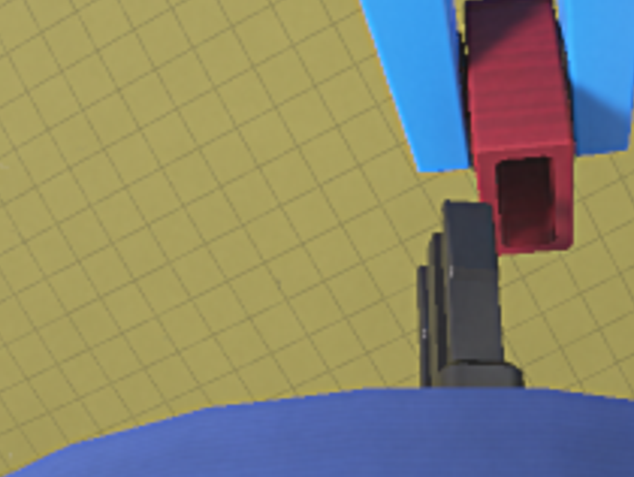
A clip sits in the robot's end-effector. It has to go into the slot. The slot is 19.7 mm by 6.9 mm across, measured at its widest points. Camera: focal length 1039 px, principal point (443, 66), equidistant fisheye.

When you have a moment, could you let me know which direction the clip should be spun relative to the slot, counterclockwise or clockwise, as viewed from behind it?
Counterclockwise
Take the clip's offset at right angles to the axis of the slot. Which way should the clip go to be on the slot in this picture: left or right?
right
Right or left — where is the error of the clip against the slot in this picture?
Left
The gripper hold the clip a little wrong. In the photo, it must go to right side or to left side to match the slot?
Right side
